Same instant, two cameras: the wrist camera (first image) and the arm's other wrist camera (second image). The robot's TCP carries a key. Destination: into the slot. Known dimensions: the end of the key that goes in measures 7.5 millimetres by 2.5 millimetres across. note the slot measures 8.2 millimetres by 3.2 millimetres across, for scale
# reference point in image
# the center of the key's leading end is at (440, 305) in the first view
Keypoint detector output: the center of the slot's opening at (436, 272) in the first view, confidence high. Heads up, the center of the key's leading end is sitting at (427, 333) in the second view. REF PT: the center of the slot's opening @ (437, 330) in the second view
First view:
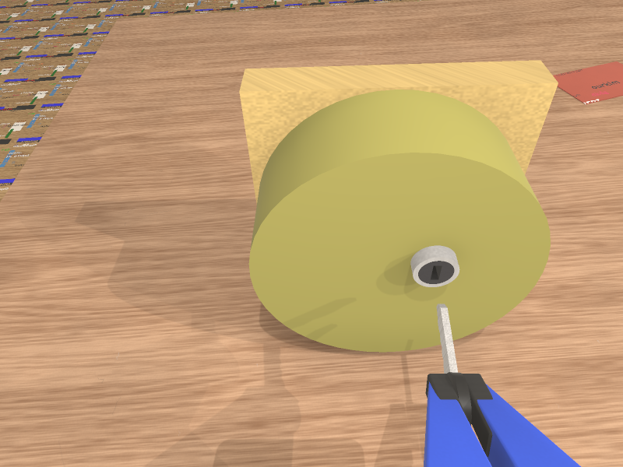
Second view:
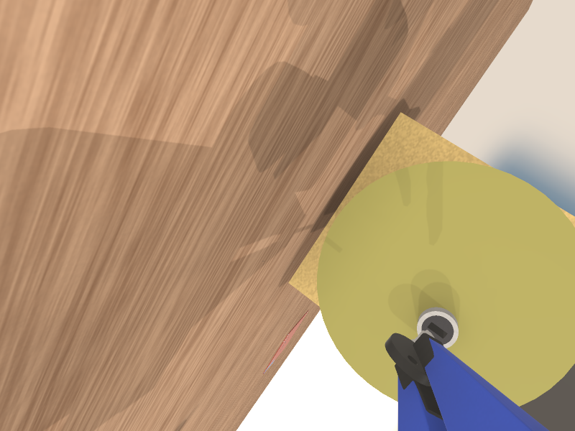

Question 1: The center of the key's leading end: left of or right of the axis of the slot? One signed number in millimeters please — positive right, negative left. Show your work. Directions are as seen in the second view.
Tip at (427, 333), slot at (437, 330)
Gap along the axis ≈ 11.9 mm
Pushed straight in, it lands at (428, 324)
Its miss has a component of 9.6 px left
Scale that way ≈ 2.4 px/mm
Offset = 9.6 / 2.4 = 4.0 mm
Final answer: -4.0
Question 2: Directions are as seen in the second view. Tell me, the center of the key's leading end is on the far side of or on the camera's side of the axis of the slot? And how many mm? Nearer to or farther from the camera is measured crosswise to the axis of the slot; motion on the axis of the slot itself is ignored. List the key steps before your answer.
The second view: tip at (427, 333), slot at (437, 330)
The first view: tip at (440, 305), slot at (436, 272)
Let g be the gap along the axis, d the offset away from the second view's camera, and s the offset to the right in the second view
s ≈ -4.0 mm
In the second view it looks 1.8 mm out along the axis: 0.33 g + 0.94 d + 0.03 s = 1.8
In the first view it looks 12.0 mm out along the axis: 0.77 g - 0.15 d - 0.61 s = 12.0
Solving: g = 12.0 mm, d = -2.2 mm
Final answer: Camera's side, 2.2 mm
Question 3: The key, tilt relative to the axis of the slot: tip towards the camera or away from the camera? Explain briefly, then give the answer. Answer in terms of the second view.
Tip at (427, 333)
30 mm back along its center line: (415, 353)
If it were straight, that would be at (424, 362)
The difference has a component of 7.6 px towards the camera
At about 2.7 px/mm, that's 7.6 / 2.7 = 2.8 mm
Its tail end leans asin(2.8 / 30) = 5° that way, so its tip points away from the camera
Final answer: Away
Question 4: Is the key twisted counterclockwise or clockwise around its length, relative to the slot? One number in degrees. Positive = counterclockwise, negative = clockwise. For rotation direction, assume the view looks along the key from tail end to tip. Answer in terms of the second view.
-2
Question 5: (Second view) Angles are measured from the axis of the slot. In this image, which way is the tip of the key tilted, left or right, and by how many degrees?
Right, 6 degrees
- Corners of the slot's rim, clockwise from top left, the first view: (433, 265), (442, 265), (438, 279), (430, 279)
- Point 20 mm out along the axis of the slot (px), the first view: (446, 316)
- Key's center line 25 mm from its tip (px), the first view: (450, 371)
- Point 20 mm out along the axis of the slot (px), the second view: (436, 347)
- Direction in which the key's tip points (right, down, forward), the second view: [0.44, 0.00, 0.90]
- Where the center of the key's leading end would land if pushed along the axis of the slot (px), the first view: (434, 280)
